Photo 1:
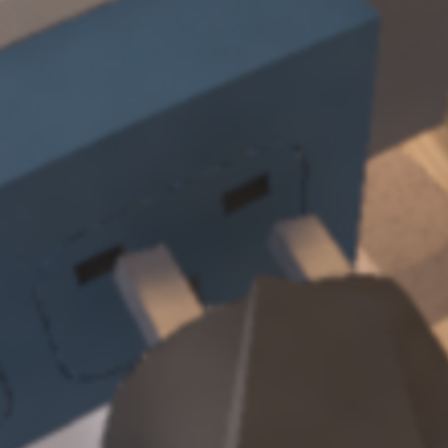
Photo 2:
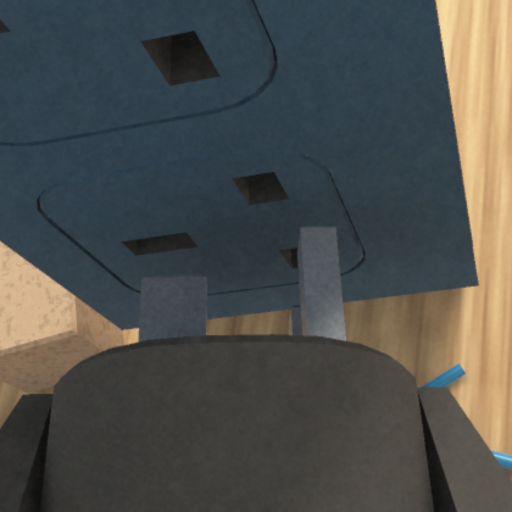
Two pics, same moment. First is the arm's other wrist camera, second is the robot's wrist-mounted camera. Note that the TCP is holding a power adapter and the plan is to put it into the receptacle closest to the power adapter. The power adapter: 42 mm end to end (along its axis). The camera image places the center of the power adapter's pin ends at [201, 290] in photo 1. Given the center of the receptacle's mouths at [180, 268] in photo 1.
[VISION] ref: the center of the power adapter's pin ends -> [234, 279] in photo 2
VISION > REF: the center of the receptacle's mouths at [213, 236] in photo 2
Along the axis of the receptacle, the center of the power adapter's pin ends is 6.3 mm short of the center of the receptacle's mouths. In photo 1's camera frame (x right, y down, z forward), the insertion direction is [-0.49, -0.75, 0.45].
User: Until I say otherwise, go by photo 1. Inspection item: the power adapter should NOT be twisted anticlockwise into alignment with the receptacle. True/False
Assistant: False
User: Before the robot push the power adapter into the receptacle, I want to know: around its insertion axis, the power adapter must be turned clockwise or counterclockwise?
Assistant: Counterclockwise
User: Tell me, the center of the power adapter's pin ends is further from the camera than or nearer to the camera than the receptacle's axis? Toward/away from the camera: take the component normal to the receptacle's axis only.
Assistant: nearer
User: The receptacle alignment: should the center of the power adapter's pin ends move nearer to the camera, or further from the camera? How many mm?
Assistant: further, 2.6 mm
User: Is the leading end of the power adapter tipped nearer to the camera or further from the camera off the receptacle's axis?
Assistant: further
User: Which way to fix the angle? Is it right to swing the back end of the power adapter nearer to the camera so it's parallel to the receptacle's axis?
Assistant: no
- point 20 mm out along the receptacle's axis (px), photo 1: [253, 376]
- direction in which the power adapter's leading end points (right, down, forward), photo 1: [-0.42, -0.77, 0.47]
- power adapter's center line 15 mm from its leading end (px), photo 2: [236, 397]
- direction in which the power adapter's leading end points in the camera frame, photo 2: [-0.03, -0.82, 0.57]
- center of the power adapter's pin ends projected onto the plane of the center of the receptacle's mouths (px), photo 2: [233, 233]
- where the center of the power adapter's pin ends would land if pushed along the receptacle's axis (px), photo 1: [179, 257]
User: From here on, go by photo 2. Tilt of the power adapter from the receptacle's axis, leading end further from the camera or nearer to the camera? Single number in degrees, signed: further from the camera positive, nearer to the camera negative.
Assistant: +4
